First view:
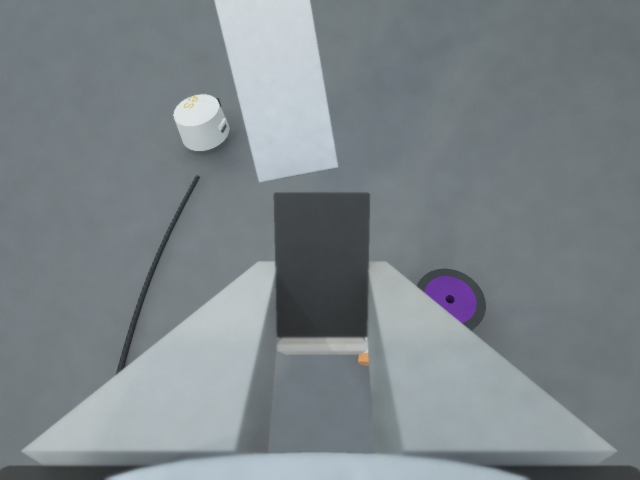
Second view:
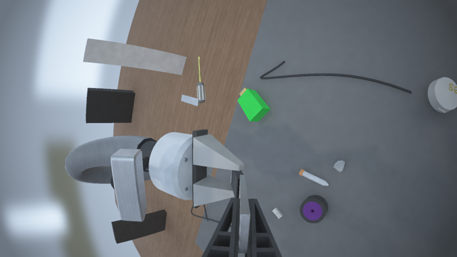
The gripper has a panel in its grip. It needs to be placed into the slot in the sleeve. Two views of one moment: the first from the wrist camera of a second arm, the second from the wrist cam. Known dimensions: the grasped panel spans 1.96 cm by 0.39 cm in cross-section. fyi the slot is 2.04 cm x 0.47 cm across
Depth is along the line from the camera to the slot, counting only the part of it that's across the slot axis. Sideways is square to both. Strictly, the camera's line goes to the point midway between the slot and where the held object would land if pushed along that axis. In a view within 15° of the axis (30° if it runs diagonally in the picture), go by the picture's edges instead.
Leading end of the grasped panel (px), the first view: (298, 174)
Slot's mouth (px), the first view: (322, 192)
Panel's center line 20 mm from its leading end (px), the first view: (281, 88)
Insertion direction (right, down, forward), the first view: [0.00, 0.99, 0.16]
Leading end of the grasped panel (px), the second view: (241, 185)
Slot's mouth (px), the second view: (240, 189)
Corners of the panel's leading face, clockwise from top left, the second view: (240, 174), (244, 174), (243, 196), (239, 195)
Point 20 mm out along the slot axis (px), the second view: (244, 199)
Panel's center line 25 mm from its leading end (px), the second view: (242, 193)
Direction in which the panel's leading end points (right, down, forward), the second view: [0.06, 0.07, 1.00]
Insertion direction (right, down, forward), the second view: [-0.10, -0.12, 0.99]
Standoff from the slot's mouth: 4.4 mm
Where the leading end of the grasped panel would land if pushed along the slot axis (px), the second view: (240, 183)
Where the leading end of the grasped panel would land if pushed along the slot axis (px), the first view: (299, 192)
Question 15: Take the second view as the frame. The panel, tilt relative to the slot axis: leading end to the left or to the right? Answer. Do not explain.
Right
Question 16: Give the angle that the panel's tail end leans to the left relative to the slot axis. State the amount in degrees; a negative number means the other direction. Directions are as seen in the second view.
5
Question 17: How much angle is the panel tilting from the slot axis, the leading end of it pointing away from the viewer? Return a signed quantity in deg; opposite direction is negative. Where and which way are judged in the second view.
14
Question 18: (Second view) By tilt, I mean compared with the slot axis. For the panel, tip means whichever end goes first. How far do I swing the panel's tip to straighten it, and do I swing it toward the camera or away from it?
14°, toward the camera
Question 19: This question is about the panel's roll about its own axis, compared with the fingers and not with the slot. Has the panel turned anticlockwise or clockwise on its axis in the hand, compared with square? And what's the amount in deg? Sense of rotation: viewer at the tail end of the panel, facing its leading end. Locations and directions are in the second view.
0°
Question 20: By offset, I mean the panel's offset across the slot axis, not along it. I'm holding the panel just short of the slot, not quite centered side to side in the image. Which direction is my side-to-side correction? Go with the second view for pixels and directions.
Leftward.
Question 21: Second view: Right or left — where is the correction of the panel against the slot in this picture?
Left
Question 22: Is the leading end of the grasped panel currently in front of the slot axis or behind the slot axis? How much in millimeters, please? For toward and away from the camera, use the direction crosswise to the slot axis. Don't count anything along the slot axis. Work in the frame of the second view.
5.2 mm in front
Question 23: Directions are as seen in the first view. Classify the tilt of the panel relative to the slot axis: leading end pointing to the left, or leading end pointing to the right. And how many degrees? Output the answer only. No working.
11° right
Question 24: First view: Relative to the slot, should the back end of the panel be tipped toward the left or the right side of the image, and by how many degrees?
Toward the right side, 11 degrees
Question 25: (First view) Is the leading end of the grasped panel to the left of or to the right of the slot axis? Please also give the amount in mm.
5.7 mm left
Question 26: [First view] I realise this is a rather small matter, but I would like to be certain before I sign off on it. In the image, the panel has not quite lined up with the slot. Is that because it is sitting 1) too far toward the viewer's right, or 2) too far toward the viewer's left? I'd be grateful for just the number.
2
